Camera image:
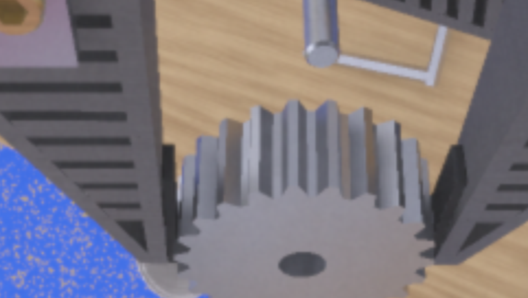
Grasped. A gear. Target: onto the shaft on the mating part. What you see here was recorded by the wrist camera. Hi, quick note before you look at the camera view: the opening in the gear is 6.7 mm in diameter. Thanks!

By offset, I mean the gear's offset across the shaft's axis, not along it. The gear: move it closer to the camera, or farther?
Farther
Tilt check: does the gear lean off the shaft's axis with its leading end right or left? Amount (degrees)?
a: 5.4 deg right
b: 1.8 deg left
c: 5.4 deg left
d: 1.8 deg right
d
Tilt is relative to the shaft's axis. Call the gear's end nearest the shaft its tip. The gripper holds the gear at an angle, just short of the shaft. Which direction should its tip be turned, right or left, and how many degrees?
Left, 1.8 degrees
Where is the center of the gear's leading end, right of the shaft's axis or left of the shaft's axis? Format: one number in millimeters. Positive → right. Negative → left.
-4.1
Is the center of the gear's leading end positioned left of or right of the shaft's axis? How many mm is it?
Left, 4.1 mm
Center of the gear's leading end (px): (301, 186)
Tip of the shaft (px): (322, 56)
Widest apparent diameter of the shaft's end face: 29 px
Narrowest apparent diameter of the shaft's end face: 21 px
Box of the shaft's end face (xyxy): [308, 45, 337, 67]
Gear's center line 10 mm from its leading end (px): (302, 244)
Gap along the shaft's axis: 25.8 mm
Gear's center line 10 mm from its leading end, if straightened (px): (304, 244)
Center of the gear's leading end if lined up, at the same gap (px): (330, 191)
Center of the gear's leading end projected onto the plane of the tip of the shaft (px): (296, 50)
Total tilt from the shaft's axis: 1.8 deg
